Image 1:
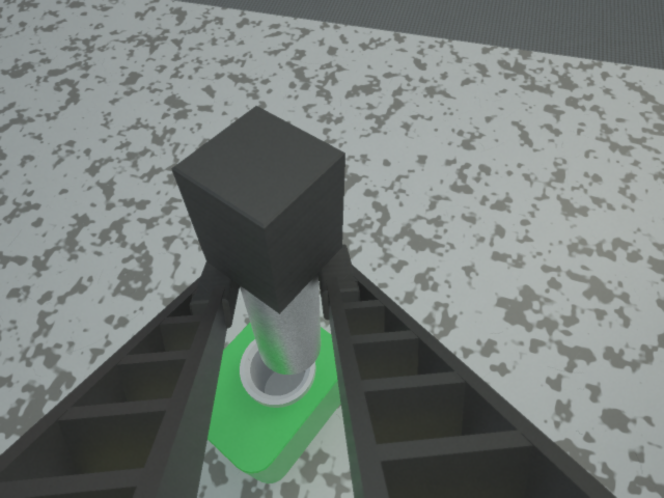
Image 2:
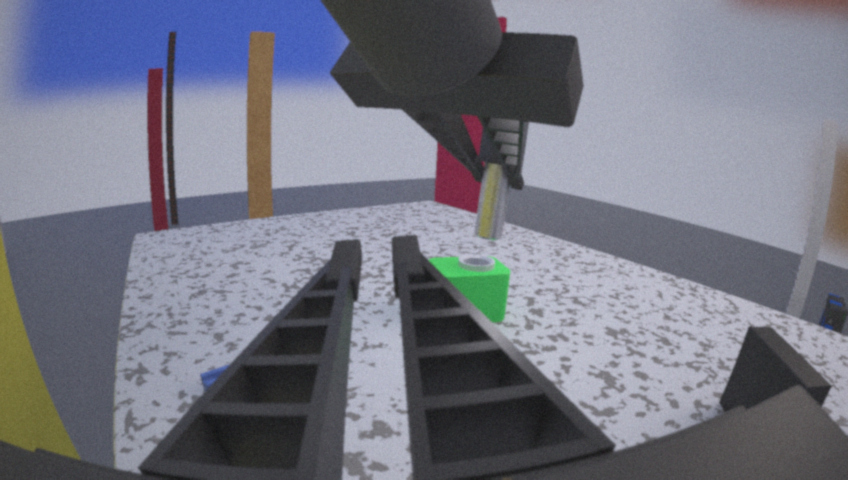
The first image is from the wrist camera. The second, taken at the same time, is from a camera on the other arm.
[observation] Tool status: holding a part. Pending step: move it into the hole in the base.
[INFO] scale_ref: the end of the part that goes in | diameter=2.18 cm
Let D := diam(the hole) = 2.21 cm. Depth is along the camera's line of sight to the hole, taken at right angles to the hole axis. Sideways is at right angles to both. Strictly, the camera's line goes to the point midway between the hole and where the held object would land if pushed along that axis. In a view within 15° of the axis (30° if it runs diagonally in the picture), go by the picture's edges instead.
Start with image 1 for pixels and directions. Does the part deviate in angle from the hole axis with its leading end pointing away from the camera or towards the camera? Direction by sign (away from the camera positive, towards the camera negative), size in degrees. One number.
-3
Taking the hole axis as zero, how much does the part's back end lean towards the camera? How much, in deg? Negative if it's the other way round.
-3
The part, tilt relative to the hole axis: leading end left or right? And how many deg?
4° left
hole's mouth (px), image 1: (277, 366)
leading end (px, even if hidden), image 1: (290, 347)
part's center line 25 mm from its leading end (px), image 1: (284, 314)
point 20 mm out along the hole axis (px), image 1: (269, 349)
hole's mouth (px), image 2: (476, 259)
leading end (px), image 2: (487, 237)
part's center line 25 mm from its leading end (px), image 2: (492, 205)
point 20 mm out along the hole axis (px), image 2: (478, 236)
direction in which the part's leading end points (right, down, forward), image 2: [-0.13, 0.96, 0.23]
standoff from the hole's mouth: 20 mm
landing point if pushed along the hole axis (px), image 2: (485, 261)
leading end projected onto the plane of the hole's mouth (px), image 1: (296, 364)
